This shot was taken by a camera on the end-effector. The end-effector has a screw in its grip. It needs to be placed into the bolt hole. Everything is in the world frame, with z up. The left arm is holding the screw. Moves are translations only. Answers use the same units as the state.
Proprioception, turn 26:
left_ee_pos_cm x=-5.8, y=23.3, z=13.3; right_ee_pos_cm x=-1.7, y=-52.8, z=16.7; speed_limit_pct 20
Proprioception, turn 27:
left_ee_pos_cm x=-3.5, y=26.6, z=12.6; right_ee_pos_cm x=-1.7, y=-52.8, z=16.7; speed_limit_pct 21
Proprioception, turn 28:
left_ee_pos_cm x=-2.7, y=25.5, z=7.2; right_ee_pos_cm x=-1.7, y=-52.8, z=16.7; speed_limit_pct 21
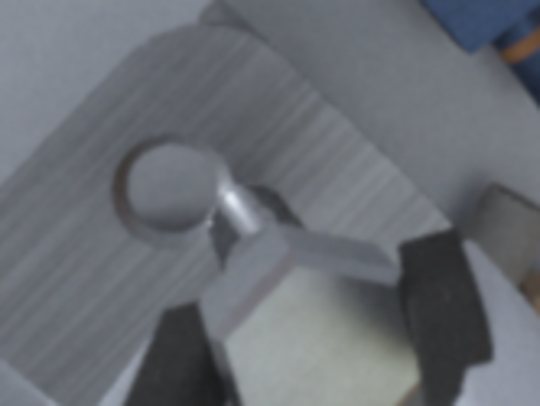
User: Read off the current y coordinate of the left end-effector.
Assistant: 25.5
